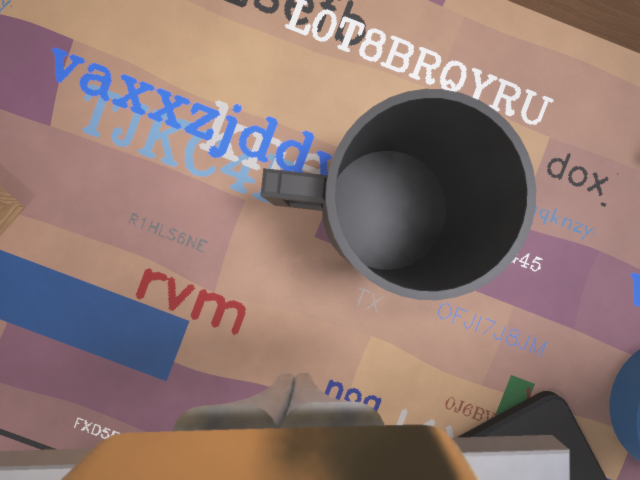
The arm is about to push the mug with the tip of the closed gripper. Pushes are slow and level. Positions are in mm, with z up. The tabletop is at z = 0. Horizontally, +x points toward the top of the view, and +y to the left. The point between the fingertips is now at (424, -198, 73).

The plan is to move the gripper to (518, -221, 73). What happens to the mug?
It slides, and turns clockwise by about 40° (seen from above).

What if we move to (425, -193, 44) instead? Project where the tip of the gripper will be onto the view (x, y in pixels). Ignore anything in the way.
(289, 351)

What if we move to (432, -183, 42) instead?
(270, 336)

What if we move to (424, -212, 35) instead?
(327, 346)

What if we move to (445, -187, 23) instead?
(282, 303)

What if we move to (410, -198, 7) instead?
(302, 353)

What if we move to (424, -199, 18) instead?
(304, 335)

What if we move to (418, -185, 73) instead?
(262, 396)
